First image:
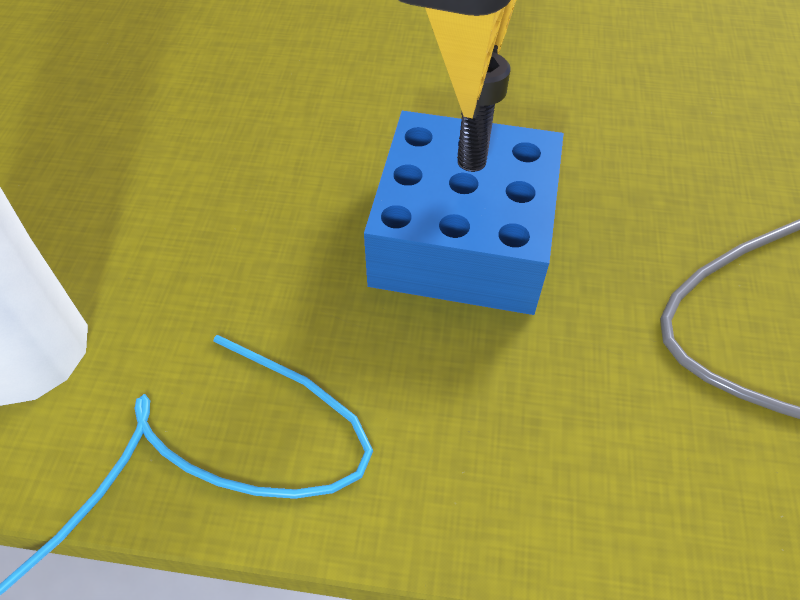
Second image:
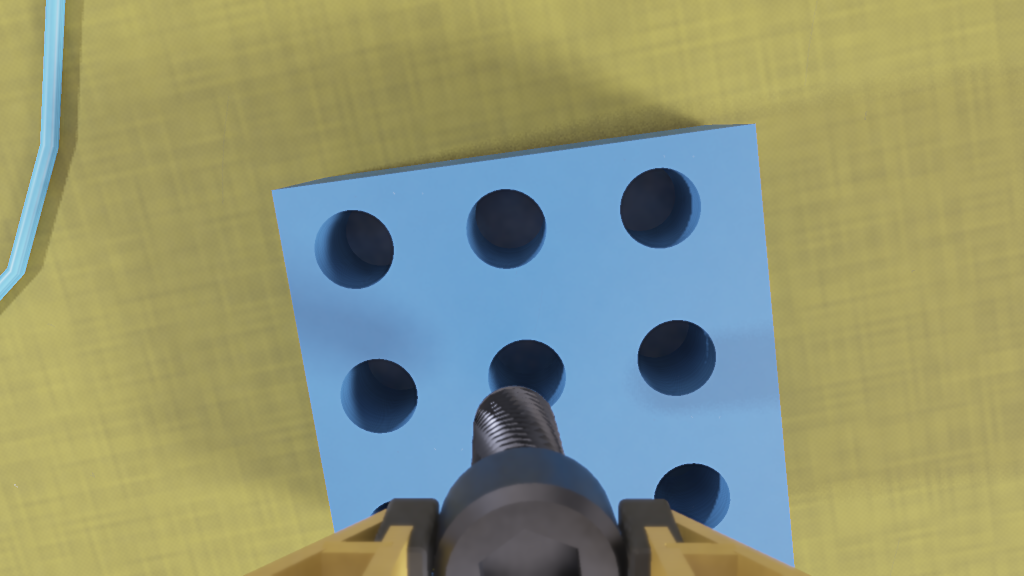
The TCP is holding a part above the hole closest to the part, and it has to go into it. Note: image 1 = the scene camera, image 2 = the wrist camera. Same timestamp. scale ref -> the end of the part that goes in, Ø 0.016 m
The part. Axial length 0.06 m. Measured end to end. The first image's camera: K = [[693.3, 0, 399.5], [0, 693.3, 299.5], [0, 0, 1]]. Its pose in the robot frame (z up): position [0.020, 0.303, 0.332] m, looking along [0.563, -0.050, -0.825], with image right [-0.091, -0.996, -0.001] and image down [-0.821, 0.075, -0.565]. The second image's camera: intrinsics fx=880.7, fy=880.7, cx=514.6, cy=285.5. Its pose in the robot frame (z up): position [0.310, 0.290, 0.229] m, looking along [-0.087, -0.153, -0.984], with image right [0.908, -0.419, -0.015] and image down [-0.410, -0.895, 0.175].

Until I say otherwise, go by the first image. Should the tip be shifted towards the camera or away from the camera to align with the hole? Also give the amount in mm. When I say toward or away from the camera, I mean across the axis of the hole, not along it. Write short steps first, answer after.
The first image: tip at (471, 162), hole at (463, 183)
The second image: tip at (513, 423), hole at (526, 377)
Let g be the gap along the axis, d the offset away from the first image's camera, and s the offset to the right in the first image
s ≈ 3.0 mm
In the first image it looks 11.2 mm out along the axis: 0.7 g + 0.72 d = 11.2
In the second image it looks -2.4 mm across the axis (right is positive): 0.98 d + 0.21 s = -2.4
Solving: g = 19.2 mm, d = -3.1 mm
So: 3.1 mm away

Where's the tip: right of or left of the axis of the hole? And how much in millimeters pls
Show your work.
Tip at (471, 162), hole at (463, 183)
Gap along the axis ≈ 19.3 mm
Pushed straight in, it lands at (468, 187)
Its miss has a component of 5.4 px right
Scale that way ≈ 1.8 px/mm
Offset = 5.4 / 1.8 = 3.0 mm
So: 3.0 mm right

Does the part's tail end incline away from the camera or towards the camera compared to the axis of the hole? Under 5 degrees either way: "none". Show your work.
Tip at (471, 162)
20 mm back along its center line: (475, 132)
If it were straight, that would be at (474, 133)
The difference has a component of 1.4 px away from the camera
At about 1.35 px/mm, that's 1.4 / 1.35 = 1.0 mm
Its tail end leans asin(1.0 / 20) = 3° that way, so its tip points towards the camera
So: none

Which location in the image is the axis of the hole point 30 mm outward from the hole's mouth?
(467, 142)

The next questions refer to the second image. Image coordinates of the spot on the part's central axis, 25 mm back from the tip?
(519, 474)

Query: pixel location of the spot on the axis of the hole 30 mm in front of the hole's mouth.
(526, 424)

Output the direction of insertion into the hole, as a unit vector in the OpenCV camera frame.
[0.02, -0.18, 0.98]

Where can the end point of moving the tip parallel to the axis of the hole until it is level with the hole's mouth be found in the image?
(515, 393)

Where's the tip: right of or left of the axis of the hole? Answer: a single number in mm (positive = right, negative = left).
-2.4

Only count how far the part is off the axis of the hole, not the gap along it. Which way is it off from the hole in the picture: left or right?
Left
